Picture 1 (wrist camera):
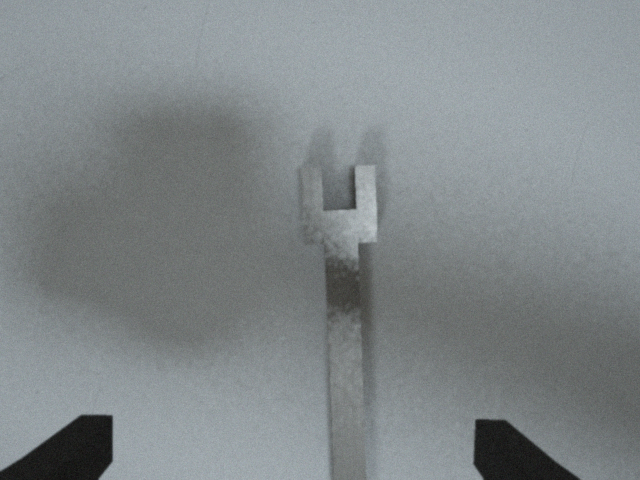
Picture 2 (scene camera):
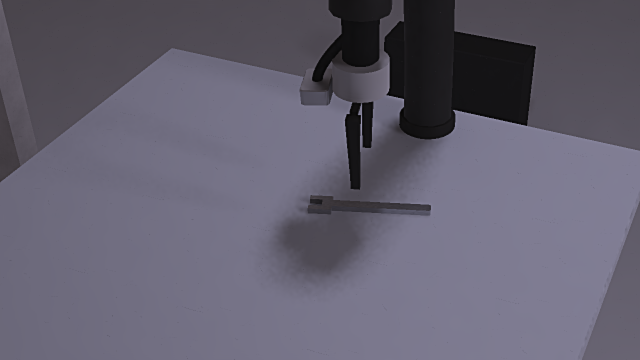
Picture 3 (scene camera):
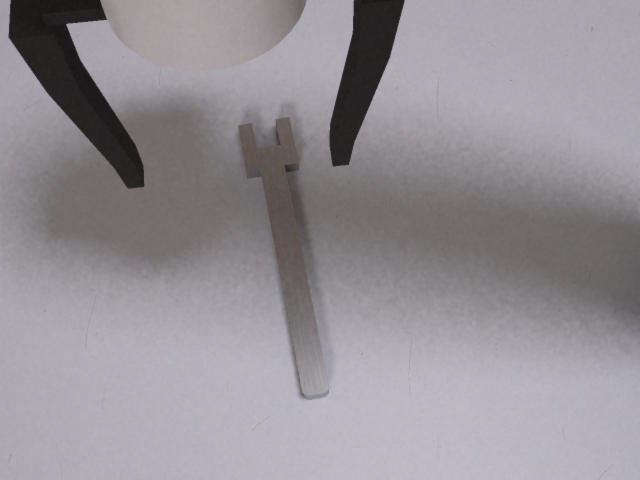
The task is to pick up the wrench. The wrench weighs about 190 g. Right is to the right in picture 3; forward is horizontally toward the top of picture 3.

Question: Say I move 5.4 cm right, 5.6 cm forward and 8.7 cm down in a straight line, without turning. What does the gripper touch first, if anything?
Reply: The wrench
